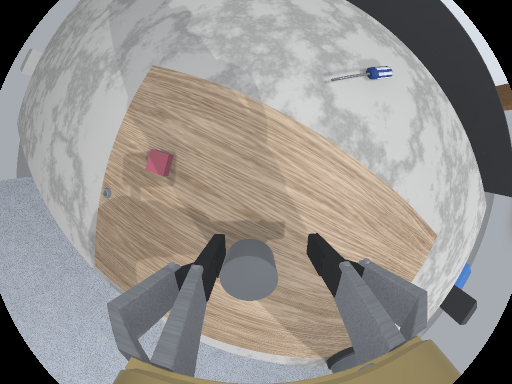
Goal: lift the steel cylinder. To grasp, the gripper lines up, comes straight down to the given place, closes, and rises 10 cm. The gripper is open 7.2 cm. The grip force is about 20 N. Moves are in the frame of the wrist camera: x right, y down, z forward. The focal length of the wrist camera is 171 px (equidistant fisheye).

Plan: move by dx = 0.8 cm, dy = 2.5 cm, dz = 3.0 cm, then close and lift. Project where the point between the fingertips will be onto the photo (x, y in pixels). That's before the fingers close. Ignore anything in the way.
(272, 258)

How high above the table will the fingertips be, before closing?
1.3 cm

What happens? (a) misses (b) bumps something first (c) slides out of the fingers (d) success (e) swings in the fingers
b

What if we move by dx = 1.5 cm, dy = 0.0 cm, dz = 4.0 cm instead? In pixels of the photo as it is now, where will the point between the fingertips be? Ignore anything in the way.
(278, 233)

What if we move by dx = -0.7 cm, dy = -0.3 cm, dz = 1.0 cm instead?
(258, 239)

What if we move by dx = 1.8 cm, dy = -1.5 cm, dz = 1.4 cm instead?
(285, 225)

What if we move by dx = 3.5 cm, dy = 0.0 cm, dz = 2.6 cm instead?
(299, 236)
